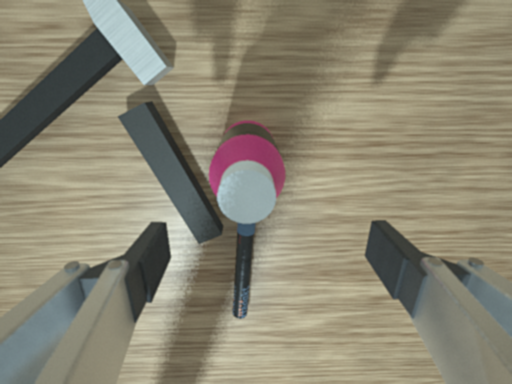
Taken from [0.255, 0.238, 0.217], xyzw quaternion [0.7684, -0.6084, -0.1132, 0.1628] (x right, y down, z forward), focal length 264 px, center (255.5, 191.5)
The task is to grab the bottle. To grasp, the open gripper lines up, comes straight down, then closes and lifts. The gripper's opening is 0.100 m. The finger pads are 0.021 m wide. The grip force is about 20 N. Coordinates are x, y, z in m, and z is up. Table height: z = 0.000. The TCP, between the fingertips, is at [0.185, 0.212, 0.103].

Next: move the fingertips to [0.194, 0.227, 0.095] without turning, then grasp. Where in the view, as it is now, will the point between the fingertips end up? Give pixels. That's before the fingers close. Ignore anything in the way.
[243, 211]

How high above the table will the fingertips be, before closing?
0.095 m

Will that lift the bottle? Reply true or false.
true

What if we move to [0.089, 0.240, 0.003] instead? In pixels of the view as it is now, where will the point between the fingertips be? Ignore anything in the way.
[209, 259]

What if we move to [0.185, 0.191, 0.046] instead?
[292, 200]

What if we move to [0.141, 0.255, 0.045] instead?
[193, 234]

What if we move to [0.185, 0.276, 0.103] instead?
[139, 214]

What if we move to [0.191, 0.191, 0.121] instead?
[321, 259]

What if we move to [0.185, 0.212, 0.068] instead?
[265, 208]

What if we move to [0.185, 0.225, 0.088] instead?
[244, 219]

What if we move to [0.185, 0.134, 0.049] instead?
[367, 217]
